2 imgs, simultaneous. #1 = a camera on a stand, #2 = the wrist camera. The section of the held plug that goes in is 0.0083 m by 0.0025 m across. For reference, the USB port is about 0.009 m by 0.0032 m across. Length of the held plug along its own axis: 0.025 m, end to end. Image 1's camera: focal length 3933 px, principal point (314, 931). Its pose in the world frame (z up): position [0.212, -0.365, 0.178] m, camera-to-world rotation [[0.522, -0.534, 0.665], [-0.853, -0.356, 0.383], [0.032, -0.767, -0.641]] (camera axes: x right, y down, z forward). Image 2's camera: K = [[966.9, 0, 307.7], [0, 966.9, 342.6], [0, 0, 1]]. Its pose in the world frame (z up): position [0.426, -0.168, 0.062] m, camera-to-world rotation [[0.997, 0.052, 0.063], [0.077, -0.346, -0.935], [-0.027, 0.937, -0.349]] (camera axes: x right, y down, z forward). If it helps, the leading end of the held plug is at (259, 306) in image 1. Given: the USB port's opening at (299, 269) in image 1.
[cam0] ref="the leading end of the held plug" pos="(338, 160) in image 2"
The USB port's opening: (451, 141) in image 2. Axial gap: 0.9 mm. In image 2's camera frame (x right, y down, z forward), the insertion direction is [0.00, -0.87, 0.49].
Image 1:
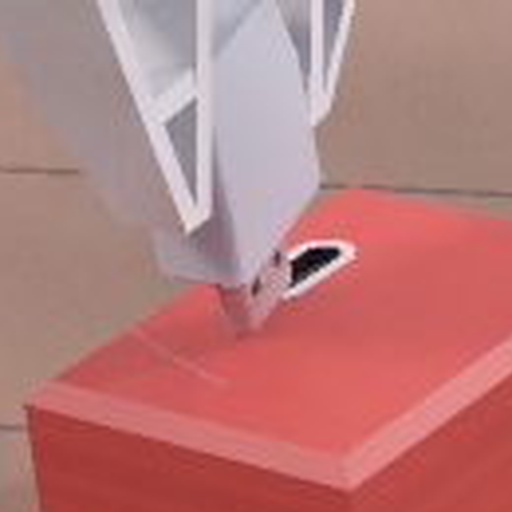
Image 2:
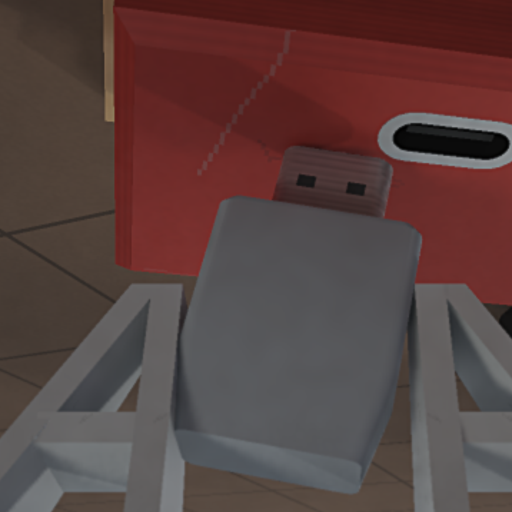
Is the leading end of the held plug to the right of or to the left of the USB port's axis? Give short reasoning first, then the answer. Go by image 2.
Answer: Tip at (338, 160), USB port at (451, 141)
Gap along the axis ≈ 0.9 mm
Pushed straight in, it lands at (338, 150)
Its miss has a component of 112.9 px to the left
Scale that way ≈ 13.39 px/mm
Offset = 112.9 / 13.39 = 8.4 mm
So: left
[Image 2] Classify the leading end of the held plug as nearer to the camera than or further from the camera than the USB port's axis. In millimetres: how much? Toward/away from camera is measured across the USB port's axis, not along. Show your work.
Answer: Image 2: tip at (338, 160), USB port at (451, 141)
Image 1: tip at (259, 306), USB port at (299, 269)
Let g be the gap along the axis, d the offset away from image 2's camera, and s the offset to the right in image 2
s ≈ -8.4 mm
In image 2 it looks 0.3 mm out along the axis: 0.76 g + 0.65 d + 0.05 s = 0.3
In image 1 it looks -2.4 mm out along the axis: 0.91 g - 0.17 d + 0.38 s = -2.4
Solving: g = 0.9 mm, d = 0.1 mm
So: 0.1 mm further
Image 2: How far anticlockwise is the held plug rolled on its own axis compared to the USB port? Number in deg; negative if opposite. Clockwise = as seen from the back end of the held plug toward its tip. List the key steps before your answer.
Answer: Across its tip, its midline runs from (285, 152) to (392, 168)
Matched to the USB port, that would run from (286, 146) to (391, 174)
So it's rolled about 10° anticlockwise
So: 10
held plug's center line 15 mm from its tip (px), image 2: (298, 331)
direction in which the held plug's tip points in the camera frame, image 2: [0.20, -0.86, 0.46]
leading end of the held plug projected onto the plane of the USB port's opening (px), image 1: (261, 317)
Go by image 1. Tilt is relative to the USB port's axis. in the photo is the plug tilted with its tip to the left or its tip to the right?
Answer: right
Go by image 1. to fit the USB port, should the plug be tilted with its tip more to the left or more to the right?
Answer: left
